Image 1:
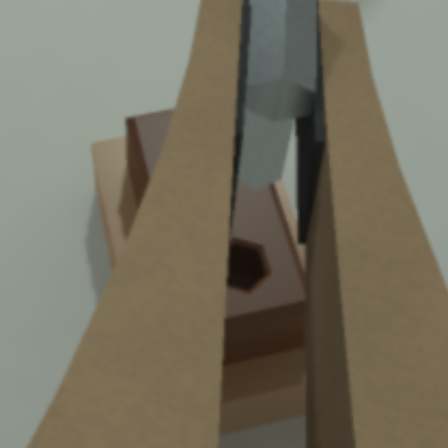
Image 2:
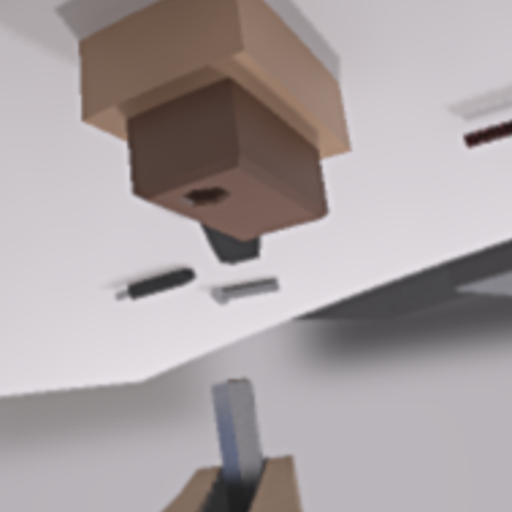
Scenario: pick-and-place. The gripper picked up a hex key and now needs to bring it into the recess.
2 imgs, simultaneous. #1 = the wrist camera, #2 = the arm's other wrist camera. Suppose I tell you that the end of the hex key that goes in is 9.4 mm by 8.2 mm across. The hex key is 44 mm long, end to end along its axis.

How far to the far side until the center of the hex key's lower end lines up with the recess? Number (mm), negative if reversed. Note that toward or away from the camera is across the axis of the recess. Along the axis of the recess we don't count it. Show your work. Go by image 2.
Image 2: tip at [231, 381], recess at [205, 197]
Image 1: tip at [255, 165], recess at [241, 265]
Let g be the gap along the axis, d the offset away from image 2's camera, and s the offset to the right in image 2
s ≈ 0.4 mm
In image 2 it looks 39.2 mm out along the axis: 0.93 g + 0.36 d = 39.2
In image 1 it looks 15.5 mm out along the axis: 0.42 g + 0.91 d + 0.05 s = 15.5
Solving: g = 43.3 mm, d = -3.0 mm
Answer: 3.0

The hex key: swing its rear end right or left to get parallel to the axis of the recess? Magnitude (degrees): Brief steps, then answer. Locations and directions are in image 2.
Tip at [231, 381]
20 mm back along its center line: [244, 474]
If it were straight, that would be at [244, 474]
The difference has a component of 0.0 px right
At about 4.7 px/mm, that's 0.0 / 4.7 = 0.0 mm
Its rear end leans asin(0.0 / 20) = 0° that way
Answer: 0 degrees

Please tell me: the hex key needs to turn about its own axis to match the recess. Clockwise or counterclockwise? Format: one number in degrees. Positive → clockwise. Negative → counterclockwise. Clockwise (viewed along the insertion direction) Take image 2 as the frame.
-19
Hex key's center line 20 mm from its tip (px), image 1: [268, 94]
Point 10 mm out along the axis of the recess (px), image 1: [245, 242]
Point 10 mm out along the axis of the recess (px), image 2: [210, 237]
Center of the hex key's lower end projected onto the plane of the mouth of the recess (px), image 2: [206, 192]
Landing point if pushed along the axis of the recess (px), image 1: [236, 278]
